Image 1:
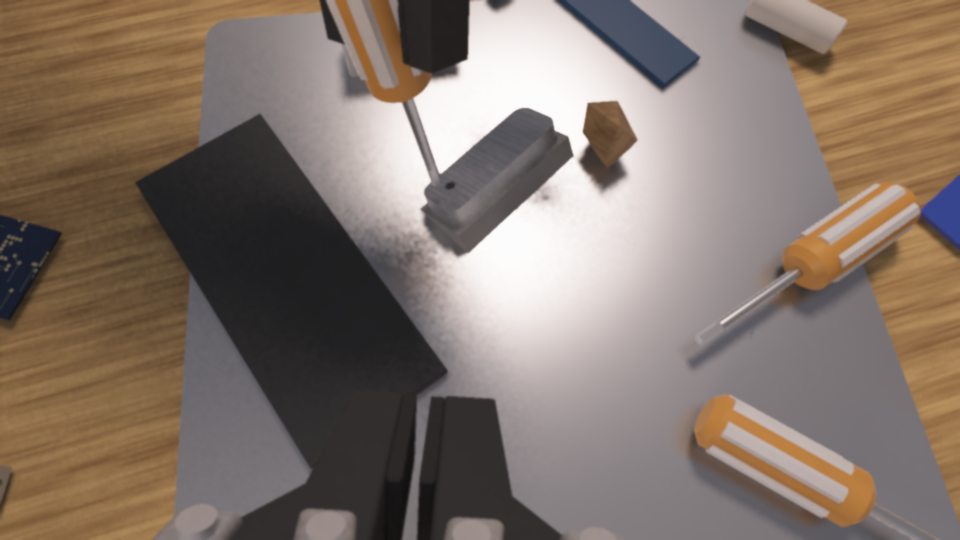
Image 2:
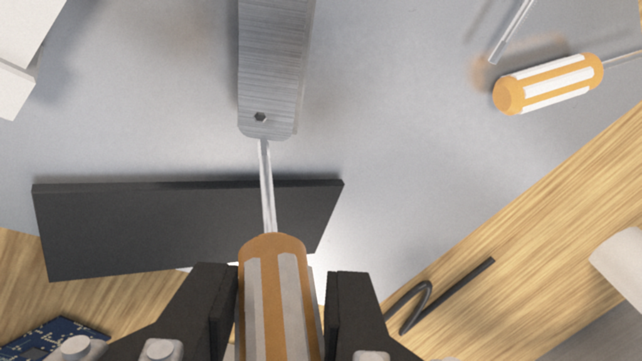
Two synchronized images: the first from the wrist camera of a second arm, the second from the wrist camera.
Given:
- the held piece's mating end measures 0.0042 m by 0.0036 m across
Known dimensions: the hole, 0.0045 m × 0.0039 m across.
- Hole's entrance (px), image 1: (449, 184)
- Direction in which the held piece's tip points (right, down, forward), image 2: [-0.15, -0.70, 0.70]
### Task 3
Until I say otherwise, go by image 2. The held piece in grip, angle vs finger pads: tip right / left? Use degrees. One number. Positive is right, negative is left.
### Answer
-11
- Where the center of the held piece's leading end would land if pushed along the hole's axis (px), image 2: (265, 131)
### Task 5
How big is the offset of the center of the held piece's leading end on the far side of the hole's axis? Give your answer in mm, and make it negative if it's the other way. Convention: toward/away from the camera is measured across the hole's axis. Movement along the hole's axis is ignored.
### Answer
5
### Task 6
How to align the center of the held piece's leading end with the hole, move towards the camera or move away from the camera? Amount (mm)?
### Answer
Towards, 5 mm
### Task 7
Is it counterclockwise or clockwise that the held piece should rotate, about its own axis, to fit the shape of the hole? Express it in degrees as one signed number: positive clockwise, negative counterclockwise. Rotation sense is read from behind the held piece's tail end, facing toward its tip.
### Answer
5
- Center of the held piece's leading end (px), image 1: (437, 182)
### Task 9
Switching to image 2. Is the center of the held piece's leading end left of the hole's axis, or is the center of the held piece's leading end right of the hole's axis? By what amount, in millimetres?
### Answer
Right, 3 mm
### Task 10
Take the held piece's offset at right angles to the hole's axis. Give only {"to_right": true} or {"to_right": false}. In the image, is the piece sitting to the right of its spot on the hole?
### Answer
{"to_right": true}
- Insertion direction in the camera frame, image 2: [0.03, -0.67, 0.74]
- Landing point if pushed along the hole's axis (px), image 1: (443, 196)
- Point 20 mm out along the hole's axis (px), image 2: (251, 148)
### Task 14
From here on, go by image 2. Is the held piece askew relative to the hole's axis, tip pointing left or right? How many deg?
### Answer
Left, 11°
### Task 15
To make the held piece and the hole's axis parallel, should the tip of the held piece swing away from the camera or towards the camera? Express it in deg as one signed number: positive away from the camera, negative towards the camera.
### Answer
0
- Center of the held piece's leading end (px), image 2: (263, 142)
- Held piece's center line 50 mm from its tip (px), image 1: (401, 82)
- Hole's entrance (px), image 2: (259, 117)
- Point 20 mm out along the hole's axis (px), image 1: (433, 145)
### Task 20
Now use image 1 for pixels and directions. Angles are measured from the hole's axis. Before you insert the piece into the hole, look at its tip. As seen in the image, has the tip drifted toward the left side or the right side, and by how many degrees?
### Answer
The left side, 3 degrees
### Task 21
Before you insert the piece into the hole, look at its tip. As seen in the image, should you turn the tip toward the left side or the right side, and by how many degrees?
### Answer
The right side, 3 degrees
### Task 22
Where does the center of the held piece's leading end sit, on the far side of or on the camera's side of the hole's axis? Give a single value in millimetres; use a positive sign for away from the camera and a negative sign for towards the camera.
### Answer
-5
